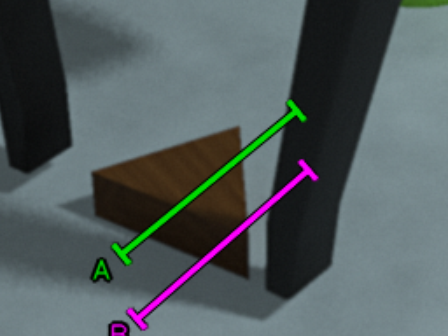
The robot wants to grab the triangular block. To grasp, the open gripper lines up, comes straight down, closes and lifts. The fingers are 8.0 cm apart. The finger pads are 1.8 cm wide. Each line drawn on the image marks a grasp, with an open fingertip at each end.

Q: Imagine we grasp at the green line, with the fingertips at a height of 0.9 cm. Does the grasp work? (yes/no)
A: yes
